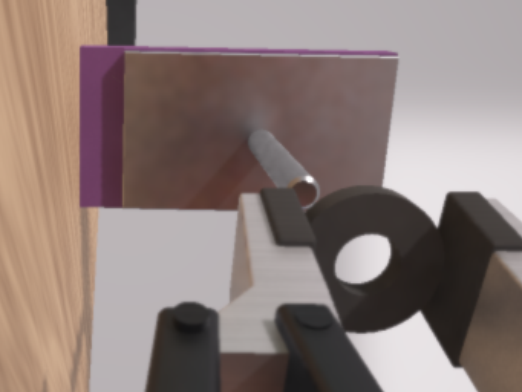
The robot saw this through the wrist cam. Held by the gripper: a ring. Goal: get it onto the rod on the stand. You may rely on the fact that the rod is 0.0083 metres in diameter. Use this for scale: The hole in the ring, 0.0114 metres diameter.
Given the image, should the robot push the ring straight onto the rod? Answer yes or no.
Yes. It's lined up and straight, so slide it straight on.
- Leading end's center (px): [358, 254]
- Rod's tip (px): [303, 193]
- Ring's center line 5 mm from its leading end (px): [367, 264]
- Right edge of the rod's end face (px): [317, 193]
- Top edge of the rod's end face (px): [304, 180]
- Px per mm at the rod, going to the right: 4.2
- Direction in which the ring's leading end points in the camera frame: [0.01, -0.28, 0.96]
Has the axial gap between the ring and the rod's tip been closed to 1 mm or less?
No
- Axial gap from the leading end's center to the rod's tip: 39.9 mm
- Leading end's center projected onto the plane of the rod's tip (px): [306, 192]
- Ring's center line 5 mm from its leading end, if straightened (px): [367, 264]
